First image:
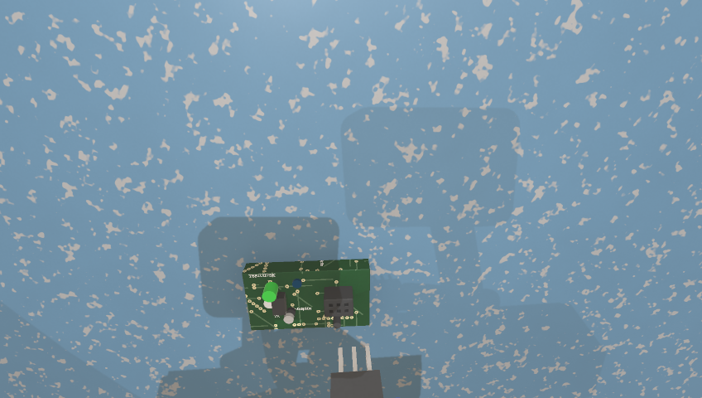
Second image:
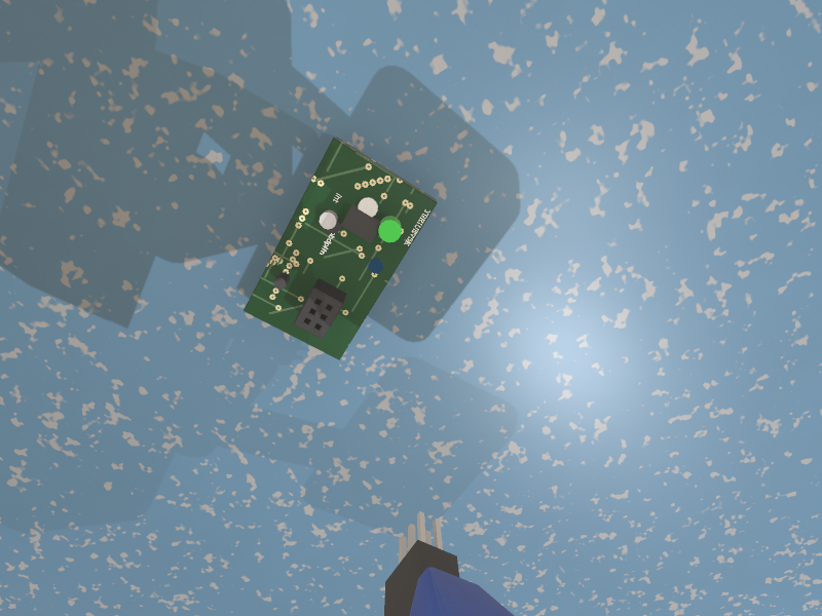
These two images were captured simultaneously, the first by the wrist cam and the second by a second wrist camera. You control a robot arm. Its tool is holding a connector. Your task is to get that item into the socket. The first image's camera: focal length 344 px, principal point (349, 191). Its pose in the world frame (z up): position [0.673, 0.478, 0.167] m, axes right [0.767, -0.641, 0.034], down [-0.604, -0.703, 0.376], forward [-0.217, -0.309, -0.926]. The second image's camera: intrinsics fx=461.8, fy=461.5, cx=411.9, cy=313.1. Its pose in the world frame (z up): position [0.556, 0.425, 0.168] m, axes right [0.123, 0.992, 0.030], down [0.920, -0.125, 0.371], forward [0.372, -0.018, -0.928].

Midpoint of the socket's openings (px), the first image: (338, 308)
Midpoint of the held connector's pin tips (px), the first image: (354, 353)
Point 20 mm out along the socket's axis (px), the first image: (338, 342)
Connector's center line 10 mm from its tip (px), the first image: (356, 388)
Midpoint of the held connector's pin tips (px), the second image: (419, 529)
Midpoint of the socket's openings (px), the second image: (317, 314)
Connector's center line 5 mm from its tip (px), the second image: (420, 551)
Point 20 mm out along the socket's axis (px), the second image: (305, 344)
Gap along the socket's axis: 57.7 mm
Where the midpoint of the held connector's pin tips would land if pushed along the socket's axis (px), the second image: (411, 380)
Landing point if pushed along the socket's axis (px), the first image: (347, 241)
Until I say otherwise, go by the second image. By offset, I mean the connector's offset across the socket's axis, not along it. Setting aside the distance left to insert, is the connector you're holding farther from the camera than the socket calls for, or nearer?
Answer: Farther
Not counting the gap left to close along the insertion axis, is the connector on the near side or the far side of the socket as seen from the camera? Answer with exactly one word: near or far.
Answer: far
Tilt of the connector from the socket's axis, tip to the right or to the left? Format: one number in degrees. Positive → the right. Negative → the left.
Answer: +1
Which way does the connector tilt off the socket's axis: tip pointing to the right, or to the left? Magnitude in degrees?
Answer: Right, 1°
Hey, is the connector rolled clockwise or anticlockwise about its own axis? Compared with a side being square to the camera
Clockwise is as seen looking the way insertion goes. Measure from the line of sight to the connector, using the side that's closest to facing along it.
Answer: Clockwise
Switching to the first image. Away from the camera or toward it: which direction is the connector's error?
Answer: Toward the camera.
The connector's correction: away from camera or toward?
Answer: Away from the camera.
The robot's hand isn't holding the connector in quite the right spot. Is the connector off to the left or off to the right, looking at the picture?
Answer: It's off to the right.
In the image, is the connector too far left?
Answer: No
